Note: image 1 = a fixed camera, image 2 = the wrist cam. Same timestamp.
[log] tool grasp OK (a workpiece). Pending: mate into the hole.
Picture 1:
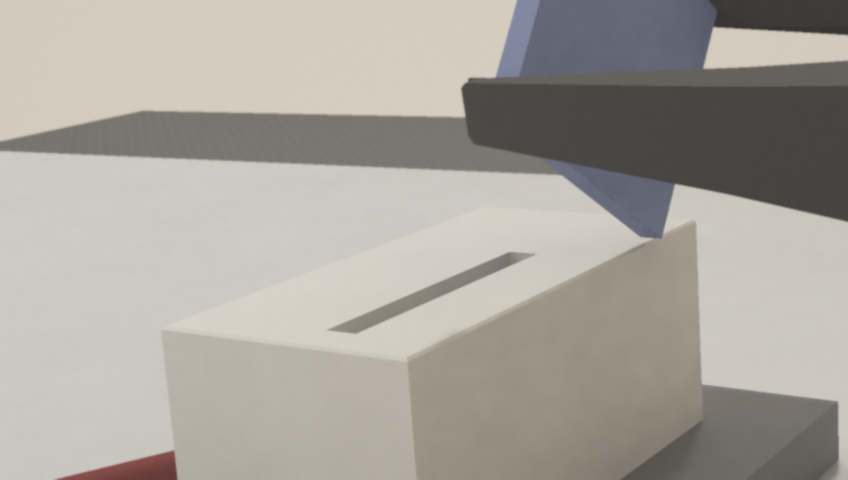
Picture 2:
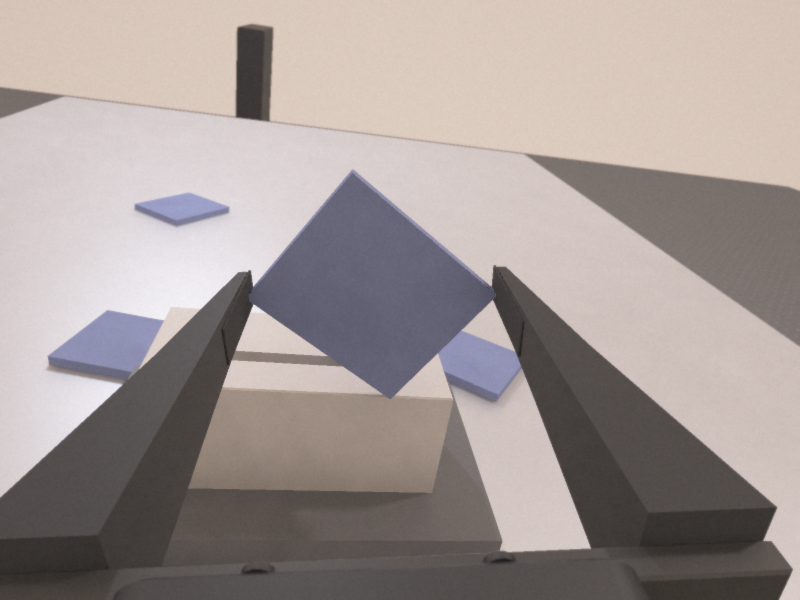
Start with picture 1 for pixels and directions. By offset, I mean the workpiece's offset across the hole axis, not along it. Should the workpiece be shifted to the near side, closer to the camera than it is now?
Yes
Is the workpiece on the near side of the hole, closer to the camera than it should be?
No
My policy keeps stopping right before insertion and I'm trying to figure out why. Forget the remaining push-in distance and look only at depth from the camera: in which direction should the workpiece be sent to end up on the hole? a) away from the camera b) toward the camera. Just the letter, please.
b
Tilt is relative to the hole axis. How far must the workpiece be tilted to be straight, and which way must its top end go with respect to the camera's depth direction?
29 degrees, top end toward the camera
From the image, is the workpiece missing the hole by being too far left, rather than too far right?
No
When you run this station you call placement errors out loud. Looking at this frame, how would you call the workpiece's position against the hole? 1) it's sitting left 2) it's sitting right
2
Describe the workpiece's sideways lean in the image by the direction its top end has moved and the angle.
Right, 18°
